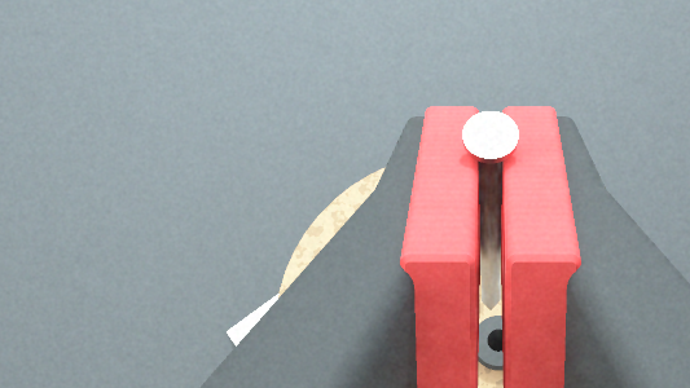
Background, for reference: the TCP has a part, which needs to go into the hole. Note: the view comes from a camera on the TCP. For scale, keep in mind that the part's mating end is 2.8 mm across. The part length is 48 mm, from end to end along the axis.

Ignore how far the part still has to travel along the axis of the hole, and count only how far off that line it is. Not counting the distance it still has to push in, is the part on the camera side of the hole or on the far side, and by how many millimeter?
On the far side, 1.7 mm.

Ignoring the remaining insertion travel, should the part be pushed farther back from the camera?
No.

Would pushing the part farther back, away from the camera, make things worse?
Yes

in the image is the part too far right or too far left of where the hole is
too far left
